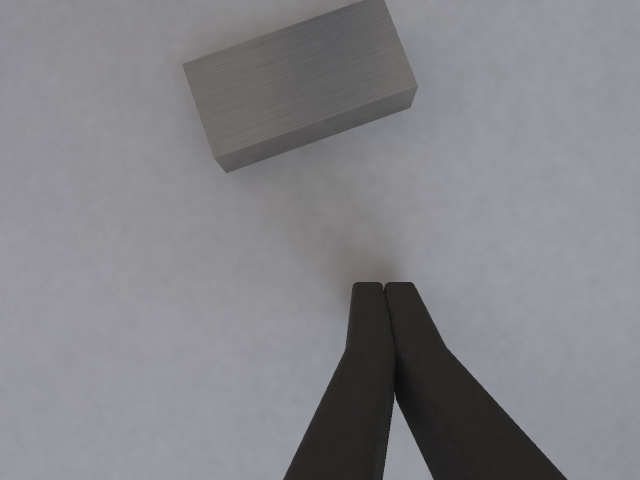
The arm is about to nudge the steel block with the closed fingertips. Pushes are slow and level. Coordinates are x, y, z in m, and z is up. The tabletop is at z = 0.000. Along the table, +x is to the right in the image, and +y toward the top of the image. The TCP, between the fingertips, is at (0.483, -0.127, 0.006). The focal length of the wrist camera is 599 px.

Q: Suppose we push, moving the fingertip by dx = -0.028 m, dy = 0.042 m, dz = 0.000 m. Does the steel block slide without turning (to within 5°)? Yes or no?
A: No
